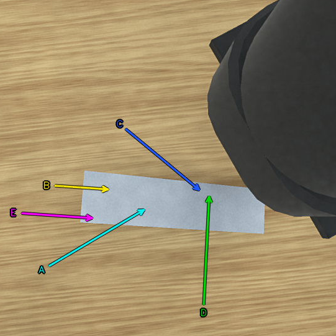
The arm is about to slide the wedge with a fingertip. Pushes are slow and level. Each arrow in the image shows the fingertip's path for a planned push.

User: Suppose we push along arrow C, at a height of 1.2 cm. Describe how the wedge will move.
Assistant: It slides, and turns clockwise by about 15° (seen from above).
